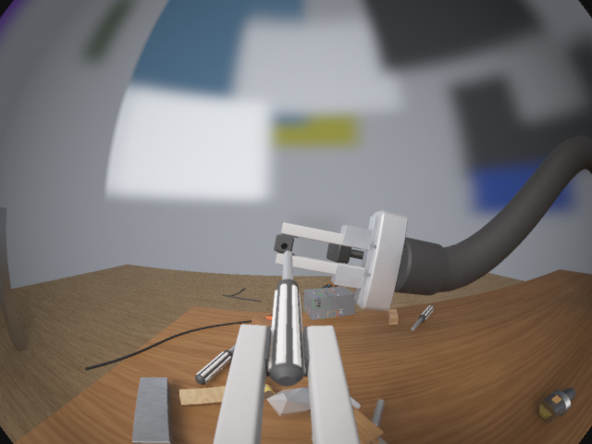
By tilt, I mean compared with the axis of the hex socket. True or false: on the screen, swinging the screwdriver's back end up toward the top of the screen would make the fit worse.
False

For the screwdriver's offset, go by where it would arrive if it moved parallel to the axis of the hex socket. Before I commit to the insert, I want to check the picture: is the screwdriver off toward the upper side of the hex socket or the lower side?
It's off toward the lower side in the picture.

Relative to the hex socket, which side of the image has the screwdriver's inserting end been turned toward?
Right

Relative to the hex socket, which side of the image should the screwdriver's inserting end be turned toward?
Left

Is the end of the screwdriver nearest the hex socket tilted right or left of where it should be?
right

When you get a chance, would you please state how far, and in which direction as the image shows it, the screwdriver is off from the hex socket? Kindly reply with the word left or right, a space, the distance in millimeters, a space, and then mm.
right 2.1 mm

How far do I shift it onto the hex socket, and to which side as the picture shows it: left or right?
2.1 mm to the left
